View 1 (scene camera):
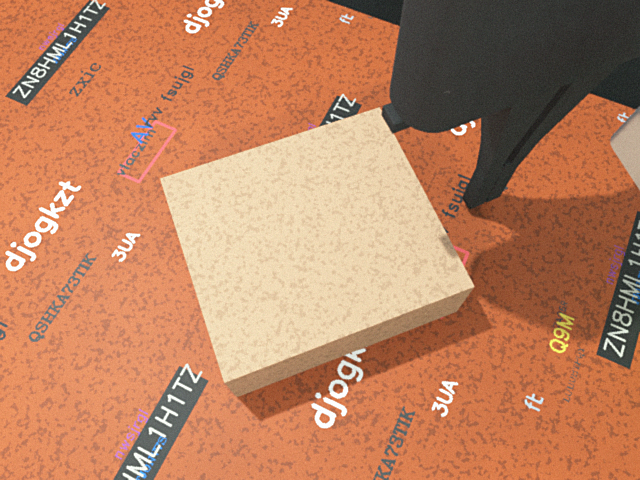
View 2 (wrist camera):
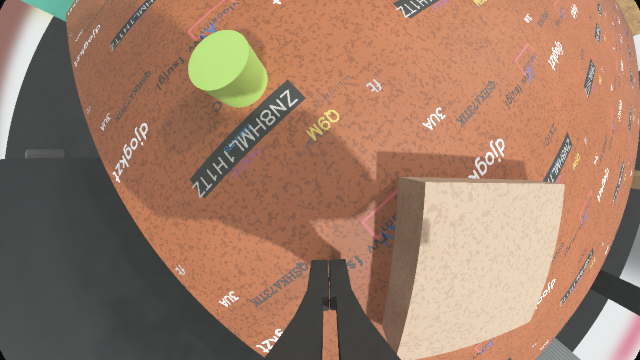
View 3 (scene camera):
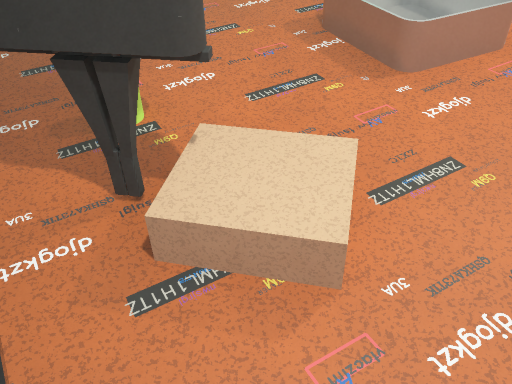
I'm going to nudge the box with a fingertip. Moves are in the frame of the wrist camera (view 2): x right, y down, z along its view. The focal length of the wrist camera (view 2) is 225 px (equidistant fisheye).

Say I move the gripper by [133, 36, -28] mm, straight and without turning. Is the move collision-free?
No

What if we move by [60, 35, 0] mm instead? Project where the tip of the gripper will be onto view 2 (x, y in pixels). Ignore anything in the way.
[422, 309]

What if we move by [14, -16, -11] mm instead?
[359, 244]
